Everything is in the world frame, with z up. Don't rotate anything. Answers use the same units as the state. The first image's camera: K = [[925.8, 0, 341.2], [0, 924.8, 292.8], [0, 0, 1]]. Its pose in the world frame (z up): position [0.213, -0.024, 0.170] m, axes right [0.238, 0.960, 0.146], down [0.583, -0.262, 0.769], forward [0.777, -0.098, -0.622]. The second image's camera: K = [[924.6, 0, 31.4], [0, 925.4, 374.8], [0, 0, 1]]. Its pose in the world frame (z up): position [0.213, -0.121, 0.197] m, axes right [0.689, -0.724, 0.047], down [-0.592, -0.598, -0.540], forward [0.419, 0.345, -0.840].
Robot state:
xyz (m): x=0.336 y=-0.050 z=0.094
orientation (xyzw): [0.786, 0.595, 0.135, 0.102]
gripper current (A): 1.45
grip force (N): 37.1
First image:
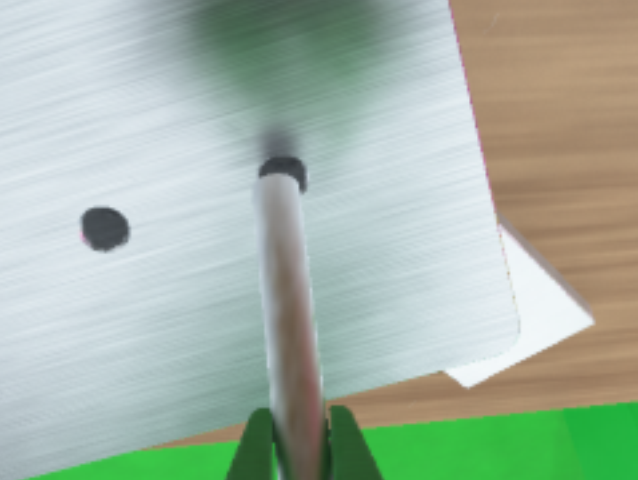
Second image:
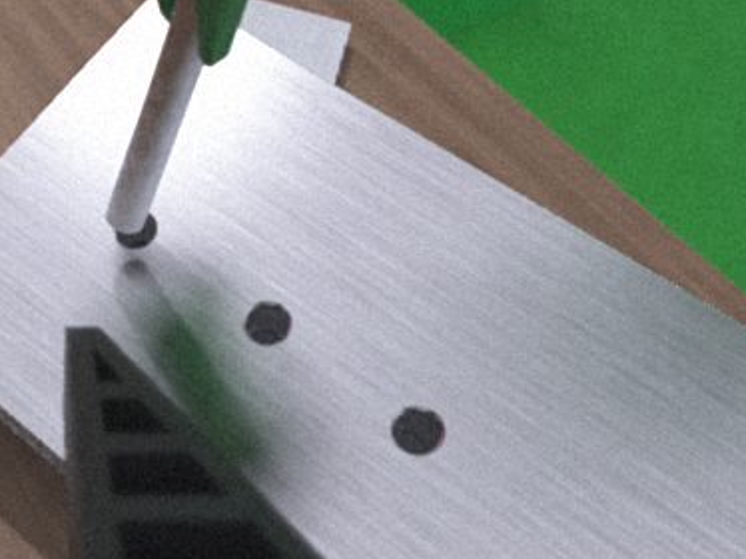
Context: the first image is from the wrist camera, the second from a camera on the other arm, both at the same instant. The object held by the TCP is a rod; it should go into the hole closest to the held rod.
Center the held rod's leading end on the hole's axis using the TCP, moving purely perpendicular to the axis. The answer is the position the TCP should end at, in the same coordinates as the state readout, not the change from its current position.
x=0.339 y=-0.049 z=0.095
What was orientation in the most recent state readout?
[0.786, 0.595, 0.135, 0.102]
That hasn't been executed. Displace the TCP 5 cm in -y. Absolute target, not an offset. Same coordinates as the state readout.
x=0.336 y=-0.100 z=0.094
